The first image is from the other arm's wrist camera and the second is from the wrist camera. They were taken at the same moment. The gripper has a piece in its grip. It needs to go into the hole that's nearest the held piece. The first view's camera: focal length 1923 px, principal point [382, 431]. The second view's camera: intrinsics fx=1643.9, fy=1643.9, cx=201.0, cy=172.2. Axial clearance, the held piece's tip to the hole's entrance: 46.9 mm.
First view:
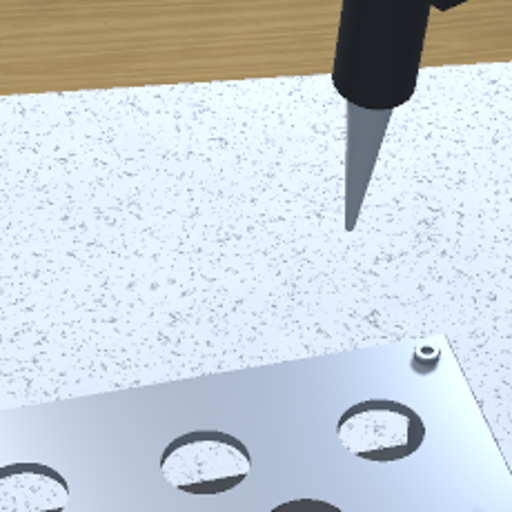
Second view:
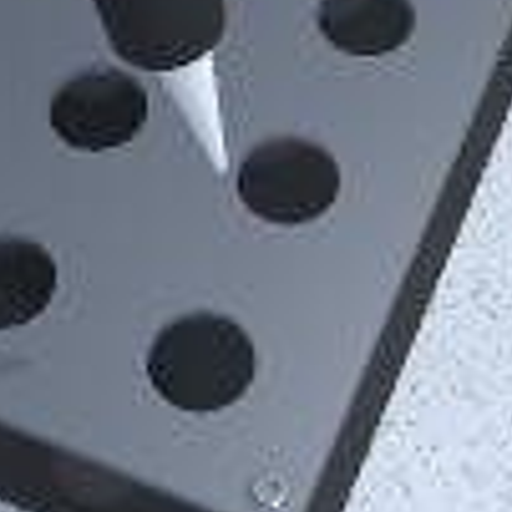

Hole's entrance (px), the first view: [381, 429]
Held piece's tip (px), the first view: [349, 227]
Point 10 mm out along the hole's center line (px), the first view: [383, 389]
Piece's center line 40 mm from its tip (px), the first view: [381, 36]
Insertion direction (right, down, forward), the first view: [-0.04, 0.71, 0.71]
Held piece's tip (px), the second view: [220, 167]
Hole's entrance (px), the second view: [201, 360]
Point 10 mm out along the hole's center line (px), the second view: [198, 333]
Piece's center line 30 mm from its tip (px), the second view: [169, 28]
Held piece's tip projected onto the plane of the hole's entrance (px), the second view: [227, 320]
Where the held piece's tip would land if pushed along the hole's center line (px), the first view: [341, 433]
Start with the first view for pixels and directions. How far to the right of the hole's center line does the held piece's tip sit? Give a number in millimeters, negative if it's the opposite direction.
-7.1
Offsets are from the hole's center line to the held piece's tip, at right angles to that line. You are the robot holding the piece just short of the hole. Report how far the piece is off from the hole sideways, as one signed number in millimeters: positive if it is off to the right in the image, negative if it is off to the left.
-7.1 mm
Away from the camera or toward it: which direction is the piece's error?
Toward the camera.
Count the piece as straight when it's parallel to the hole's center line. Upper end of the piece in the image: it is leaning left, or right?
right
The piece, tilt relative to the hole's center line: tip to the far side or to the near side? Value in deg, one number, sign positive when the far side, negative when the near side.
7.0
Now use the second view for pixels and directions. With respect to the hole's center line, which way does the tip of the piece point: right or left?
Right
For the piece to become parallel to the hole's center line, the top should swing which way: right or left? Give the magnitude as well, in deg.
Right, 8.5°
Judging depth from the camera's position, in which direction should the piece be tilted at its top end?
Toward the camera's position
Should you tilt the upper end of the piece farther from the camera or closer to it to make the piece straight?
closer
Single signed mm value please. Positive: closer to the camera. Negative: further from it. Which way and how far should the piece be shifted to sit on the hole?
5.9
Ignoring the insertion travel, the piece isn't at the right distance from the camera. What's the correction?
Bring it closer to the camera.
